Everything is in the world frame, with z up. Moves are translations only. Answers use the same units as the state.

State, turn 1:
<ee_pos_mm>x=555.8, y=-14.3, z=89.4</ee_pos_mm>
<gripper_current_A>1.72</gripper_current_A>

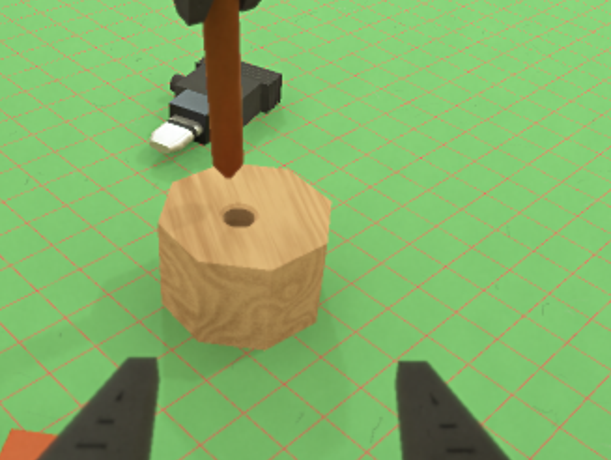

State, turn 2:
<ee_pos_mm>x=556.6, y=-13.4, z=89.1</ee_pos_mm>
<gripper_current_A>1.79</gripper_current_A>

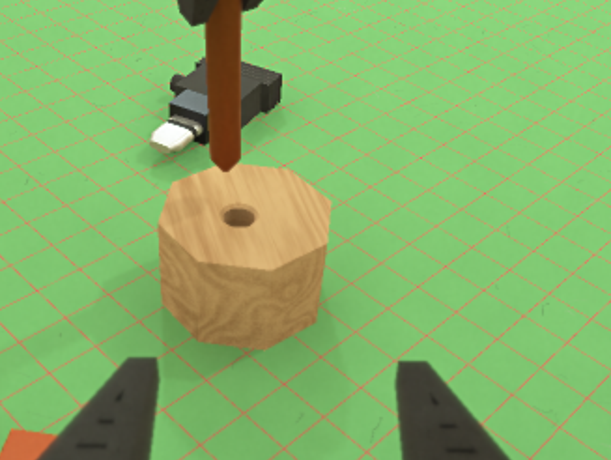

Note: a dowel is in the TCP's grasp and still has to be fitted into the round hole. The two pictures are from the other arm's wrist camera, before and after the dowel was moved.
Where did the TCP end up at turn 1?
x=555.8, y=-14.3, z=89.4
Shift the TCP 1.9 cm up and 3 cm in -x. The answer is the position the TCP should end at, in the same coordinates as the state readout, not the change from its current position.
x=526.6, y=-13.4, z=108.1
